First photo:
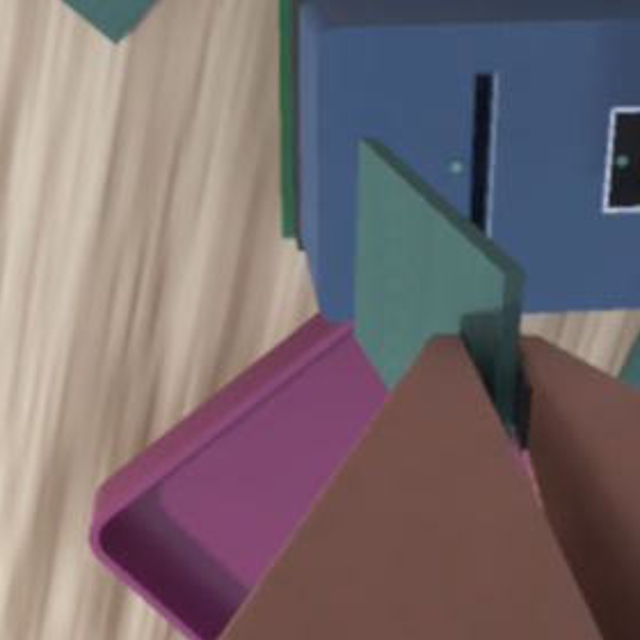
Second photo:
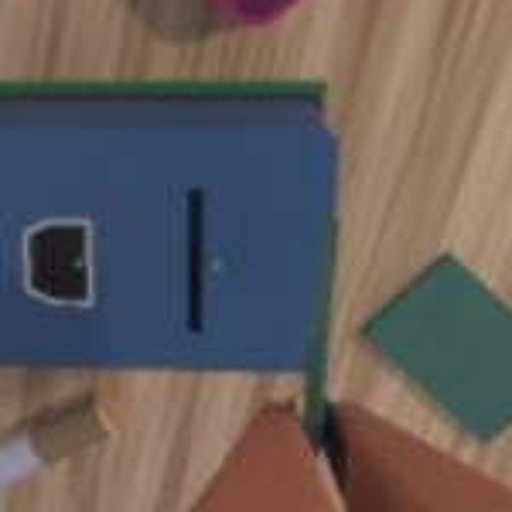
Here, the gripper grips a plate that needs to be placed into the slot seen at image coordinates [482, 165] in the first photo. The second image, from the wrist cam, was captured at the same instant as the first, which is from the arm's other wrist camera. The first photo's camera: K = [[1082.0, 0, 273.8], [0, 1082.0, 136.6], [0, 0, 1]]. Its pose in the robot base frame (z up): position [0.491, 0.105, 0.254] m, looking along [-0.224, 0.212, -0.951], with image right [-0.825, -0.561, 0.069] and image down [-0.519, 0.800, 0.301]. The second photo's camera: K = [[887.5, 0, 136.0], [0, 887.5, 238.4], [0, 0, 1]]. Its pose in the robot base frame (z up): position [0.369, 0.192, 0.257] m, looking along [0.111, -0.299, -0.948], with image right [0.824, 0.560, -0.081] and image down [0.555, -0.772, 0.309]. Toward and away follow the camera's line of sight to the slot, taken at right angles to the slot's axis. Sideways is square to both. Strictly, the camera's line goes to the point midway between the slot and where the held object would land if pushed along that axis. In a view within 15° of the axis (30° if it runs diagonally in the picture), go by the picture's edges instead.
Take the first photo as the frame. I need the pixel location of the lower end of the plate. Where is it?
[364, 238]
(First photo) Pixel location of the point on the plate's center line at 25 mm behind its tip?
[415, 300]
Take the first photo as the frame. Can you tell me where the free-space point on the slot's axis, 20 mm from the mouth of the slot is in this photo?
[510, 202]
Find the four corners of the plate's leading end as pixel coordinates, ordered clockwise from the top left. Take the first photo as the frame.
[359, 137], [375, 136], [368, 332], [353, 334]
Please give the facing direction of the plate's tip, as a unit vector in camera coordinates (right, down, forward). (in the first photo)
[-0.23, -0.28, 0.93]
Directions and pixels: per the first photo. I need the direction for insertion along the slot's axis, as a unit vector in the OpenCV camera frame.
[-0.07, -0.30, 0.95]
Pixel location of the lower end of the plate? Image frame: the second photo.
[326, 302]
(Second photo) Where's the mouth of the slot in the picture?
[194, 264]
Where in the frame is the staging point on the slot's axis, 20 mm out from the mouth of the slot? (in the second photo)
[193, 295]
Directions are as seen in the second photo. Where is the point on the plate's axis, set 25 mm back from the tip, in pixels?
[320, 354]
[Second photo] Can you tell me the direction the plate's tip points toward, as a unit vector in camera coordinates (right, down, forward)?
[0.24, -0.31, 0.92]
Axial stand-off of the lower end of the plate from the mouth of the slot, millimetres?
28.4 mm
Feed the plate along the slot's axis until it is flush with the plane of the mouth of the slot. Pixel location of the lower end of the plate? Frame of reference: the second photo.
[311, 257]
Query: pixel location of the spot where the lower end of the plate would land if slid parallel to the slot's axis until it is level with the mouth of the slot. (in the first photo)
[342, 181]
